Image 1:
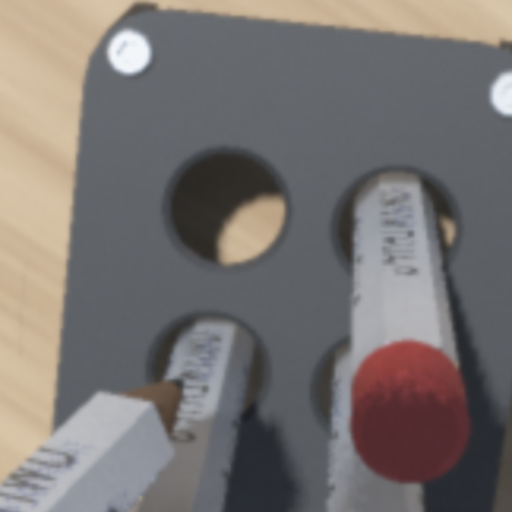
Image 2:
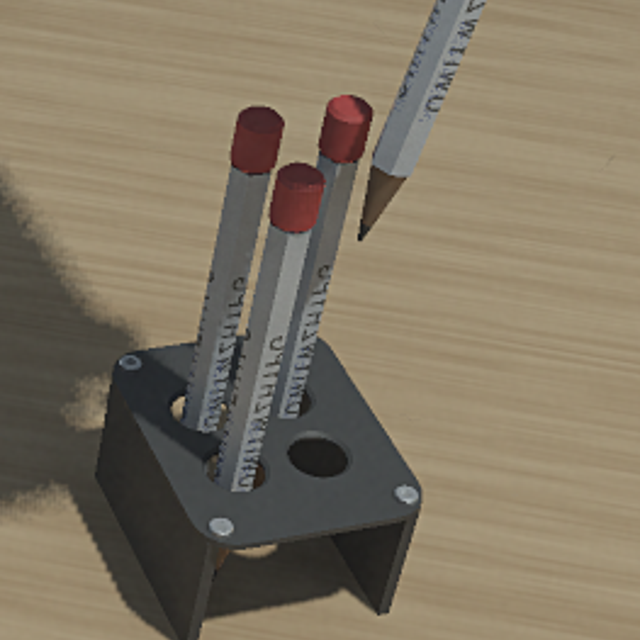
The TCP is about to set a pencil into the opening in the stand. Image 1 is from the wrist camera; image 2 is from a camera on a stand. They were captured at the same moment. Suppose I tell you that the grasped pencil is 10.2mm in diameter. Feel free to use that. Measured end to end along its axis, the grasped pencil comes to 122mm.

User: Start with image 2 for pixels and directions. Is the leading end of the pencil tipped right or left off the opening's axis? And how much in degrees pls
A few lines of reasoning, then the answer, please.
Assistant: Leading end at (359,240)
50 mm back along its center line: (444,40)
If it were straight, that would be at (408,45)
The difference has a component of 33.4 px right
At about 4.95 px/mm, that's 33.4 / 4.95 = 6.7 mm
Its tail end leans asin(6.7 / 50) = 8° that way, so its leading end points left
Answer: Left, 8°
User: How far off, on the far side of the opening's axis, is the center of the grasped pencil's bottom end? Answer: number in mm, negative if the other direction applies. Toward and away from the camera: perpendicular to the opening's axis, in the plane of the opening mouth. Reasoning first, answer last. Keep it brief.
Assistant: Leading end at (359,240), opening at (318,454)
Gap along the axis ≈ 58.9 mm
Pushed straight in, it lands at (309,438)
Its miss has a component of 13.1 px away from the camera
Scale that way ≈ 2.78 px/mm
Offset = 13.1 / 2.78 = 4.7 mm
Answer: 4.7
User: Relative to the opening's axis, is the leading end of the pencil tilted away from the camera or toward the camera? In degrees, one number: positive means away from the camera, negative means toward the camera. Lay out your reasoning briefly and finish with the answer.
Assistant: Leading end at (359,240)
50 mm back along its center line: (444,40)
If it were straight, that would be at (408,45)
The difference has a component of 17.2 px away from the camera
At about 2.56 px/mm, that's 17.2 / 2.56 = 6.7 mm
Its tail end leans asin(6.7 / 50) = 8° that way, so its leading end points toward the camera
Answer: -8
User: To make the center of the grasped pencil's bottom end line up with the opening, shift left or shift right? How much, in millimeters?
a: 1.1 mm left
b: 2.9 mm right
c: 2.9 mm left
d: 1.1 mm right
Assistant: b
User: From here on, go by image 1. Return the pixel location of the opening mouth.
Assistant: (226,210)
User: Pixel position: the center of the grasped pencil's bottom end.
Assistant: (180,381)
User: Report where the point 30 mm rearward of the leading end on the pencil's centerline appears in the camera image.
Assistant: (85,480)
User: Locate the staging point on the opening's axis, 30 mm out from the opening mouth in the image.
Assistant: (209,263)
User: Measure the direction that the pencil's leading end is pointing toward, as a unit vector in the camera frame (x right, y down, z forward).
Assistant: [0.31, -0.28, 0.91]
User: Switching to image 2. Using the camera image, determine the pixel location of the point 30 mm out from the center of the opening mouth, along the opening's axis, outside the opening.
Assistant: (343,357)
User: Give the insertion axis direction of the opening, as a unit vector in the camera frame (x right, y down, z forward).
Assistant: [-0.07, 0.73, 0.68]
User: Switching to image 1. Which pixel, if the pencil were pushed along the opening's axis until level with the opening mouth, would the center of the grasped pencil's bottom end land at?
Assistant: (220,253)
